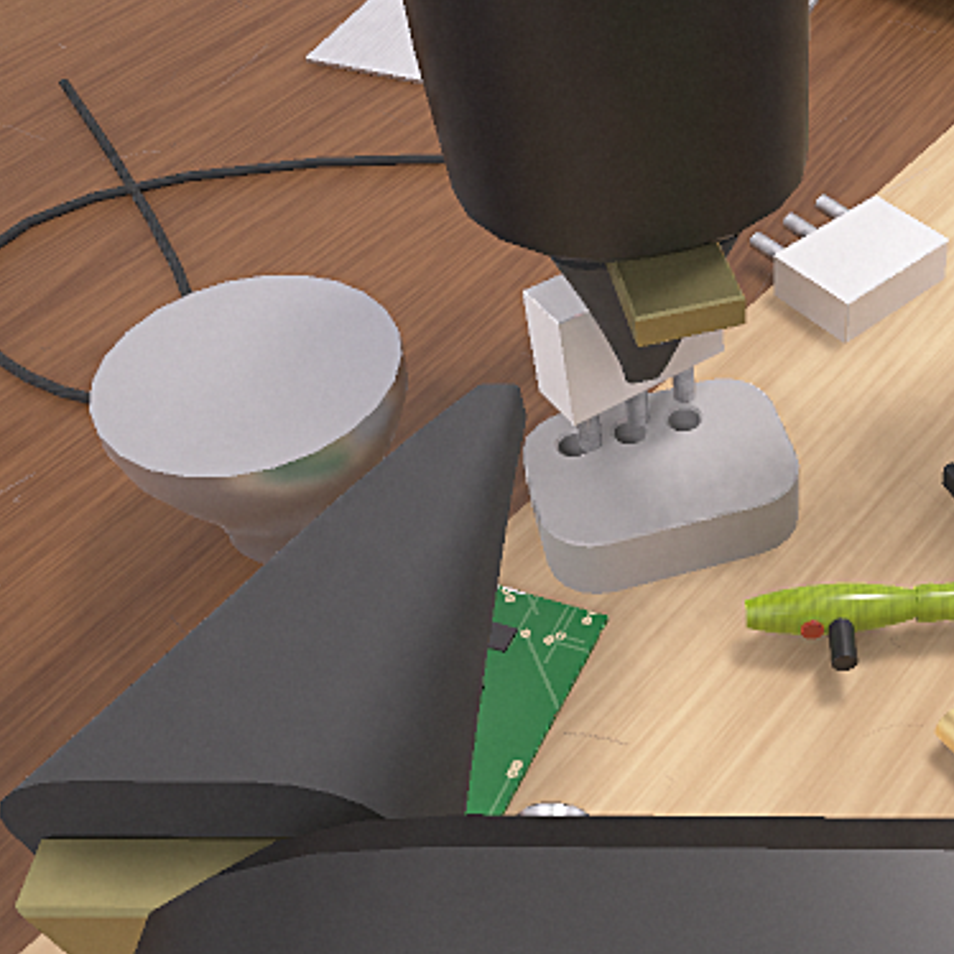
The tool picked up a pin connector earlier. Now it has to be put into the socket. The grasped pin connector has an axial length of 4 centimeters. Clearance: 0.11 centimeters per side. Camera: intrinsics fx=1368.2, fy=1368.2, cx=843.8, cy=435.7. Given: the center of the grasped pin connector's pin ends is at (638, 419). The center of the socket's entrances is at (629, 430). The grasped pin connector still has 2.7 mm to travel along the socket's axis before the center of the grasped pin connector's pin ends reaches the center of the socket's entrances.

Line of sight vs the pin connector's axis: 47.1°
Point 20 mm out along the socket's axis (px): (621, 362)
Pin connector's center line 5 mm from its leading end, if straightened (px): (636, 402)
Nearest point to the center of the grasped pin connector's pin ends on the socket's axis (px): (628, 421)

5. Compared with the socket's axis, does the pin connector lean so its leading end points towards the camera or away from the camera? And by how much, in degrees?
Towards, 1.9°

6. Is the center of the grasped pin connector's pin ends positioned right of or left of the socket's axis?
Right

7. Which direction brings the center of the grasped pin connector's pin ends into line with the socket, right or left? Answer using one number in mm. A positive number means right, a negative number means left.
-2.1

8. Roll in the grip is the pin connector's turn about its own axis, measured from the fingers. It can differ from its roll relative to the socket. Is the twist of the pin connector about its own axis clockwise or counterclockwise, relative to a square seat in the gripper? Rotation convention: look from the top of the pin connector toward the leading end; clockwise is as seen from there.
Counterclockwise

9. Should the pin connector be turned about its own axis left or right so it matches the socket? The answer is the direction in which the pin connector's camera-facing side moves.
Left

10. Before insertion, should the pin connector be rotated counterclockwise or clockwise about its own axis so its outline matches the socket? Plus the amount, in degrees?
Clockwise, 20.0°
